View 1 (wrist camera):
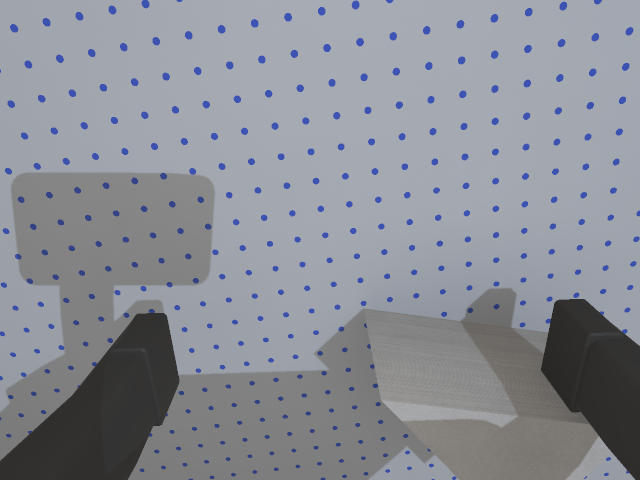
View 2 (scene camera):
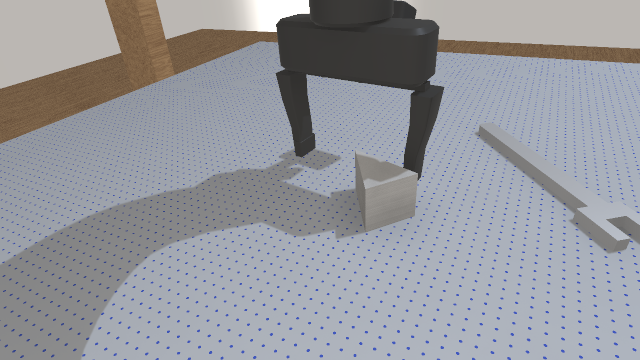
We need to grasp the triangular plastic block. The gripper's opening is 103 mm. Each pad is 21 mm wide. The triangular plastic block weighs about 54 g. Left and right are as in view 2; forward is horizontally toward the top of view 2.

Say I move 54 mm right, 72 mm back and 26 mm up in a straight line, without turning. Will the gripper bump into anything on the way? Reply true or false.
true
